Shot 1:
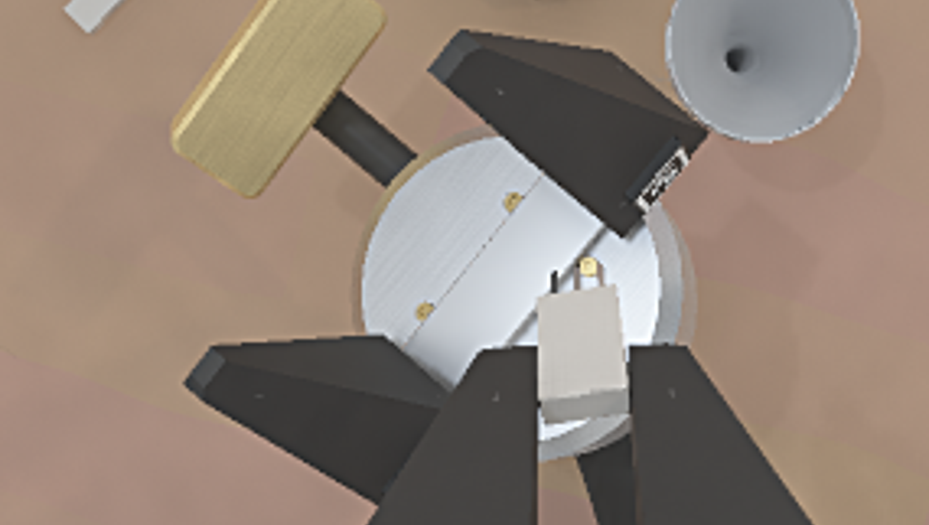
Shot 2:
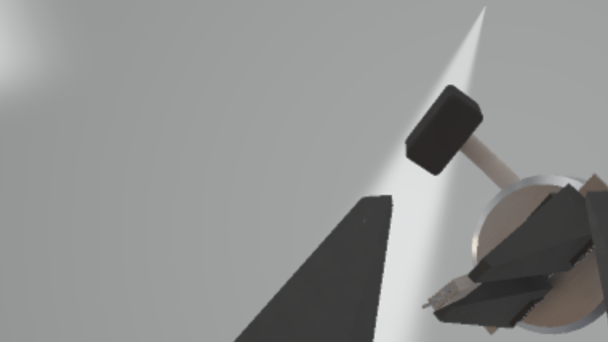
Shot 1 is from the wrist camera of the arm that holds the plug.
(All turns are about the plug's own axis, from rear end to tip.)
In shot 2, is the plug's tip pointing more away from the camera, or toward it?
Toward

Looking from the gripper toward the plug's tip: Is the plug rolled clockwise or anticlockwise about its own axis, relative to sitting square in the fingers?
Anticlockwise

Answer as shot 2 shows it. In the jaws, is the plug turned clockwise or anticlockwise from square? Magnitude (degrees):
8° clockwise
